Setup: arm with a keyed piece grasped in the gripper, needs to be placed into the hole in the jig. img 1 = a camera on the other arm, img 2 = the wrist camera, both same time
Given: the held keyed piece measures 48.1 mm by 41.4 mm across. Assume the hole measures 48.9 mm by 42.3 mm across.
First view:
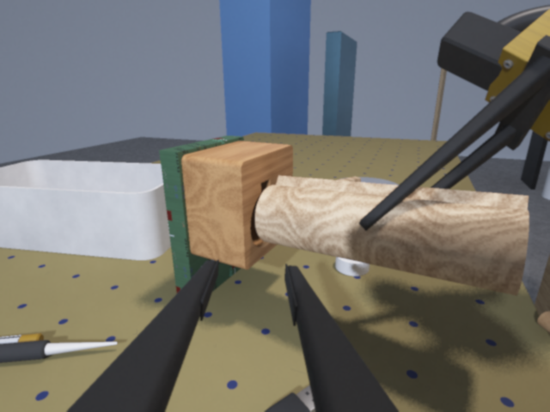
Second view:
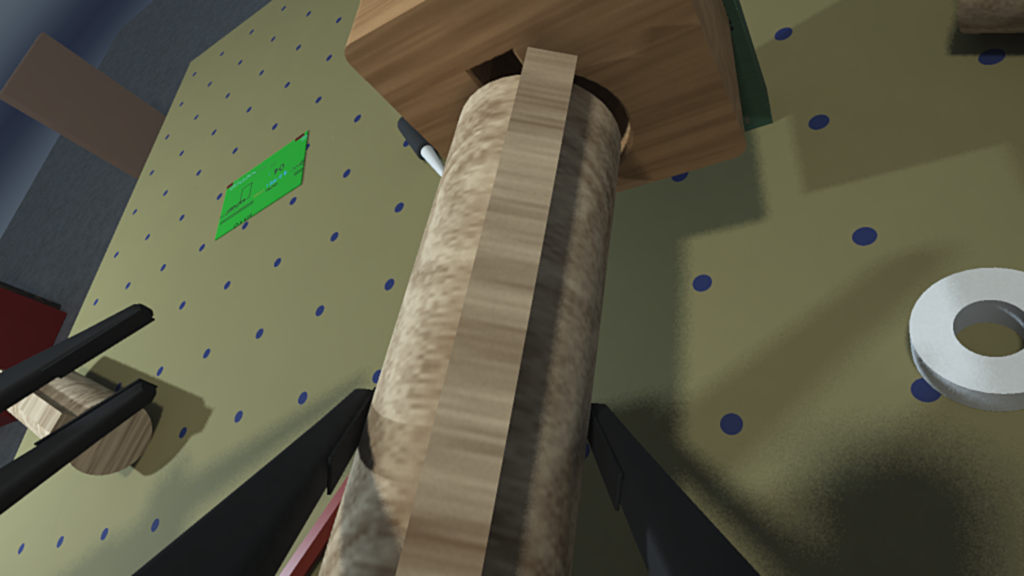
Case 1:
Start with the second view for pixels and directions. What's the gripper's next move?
Swing the keyed piece's back end 5° right, pivoting on its tip. Twist it 36° counterclockwise, as seen from its back end. Move the keyed piece 2.5 mm right and 3.8 mm away from the camera. Then slide it straight in.
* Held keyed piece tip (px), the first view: (272, 213)
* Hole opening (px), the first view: (266, 218)
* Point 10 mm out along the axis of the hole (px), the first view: (278, 220)
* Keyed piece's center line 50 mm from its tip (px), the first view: (337, 223)
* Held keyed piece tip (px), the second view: (538, 141)
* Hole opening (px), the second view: (548, 138)
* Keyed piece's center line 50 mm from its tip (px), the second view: (502, 313)
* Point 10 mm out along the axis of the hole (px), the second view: (546, 167)
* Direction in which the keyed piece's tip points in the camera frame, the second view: [0.18, -0.86, 0.49]
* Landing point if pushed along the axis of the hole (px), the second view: (540, 127)
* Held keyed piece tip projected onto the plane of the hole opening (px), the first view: (266, 212)
